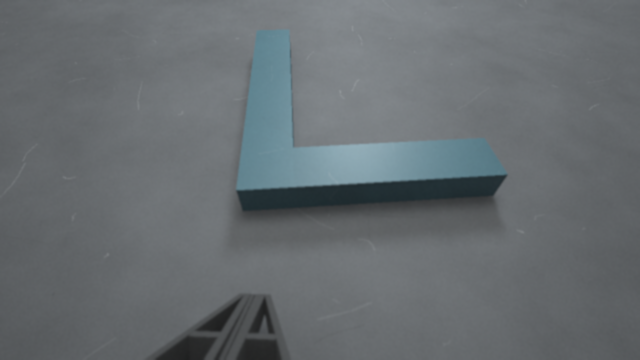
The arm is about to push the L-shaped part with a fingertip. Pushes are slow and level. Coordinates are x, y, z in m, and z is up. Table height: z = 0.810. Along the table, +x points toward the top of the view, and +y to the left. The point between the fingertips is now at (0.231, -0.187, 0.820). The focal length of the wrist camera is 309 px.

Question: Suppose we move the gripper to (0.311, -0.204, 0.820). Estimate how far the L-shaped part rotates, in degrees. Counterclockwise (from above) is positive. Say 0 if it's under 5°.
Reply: 0
